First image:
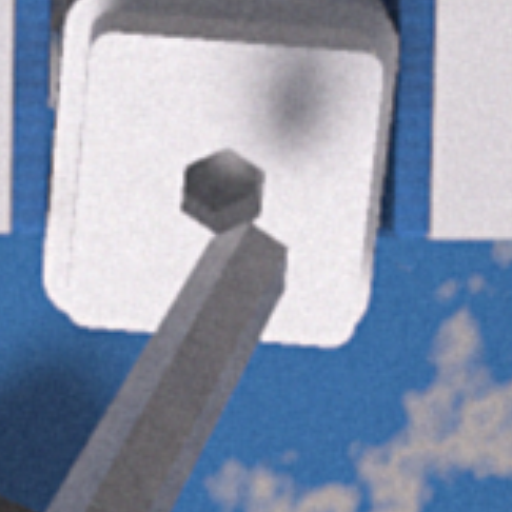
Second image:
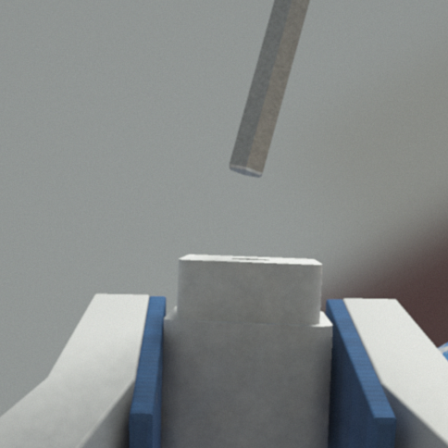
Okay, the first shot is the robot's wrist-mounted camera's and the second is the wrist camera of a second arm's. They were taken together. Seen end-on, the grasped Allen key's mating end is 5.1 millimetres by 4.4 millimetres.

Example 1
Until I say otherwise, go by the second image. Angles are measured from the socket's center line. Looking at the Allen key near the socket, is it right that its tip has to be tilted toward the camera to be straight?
No
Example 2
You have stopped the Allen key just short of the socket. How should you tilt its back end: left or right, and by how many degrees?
Left, 13°
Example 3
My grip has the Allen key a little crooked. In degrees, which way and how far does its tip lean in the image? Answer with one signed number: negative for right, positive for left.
13°
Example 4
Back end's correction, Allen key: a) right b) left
b
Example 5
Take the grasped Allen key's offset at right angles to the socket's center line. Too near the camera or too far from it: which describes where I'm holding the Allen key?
Too far from it.
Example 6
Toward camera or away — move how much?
1.3 mm toward the camera.
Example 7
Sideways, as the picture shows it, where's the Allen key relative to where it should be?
Too far left
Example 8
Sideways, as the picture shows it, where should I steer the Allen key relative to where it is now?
Further right
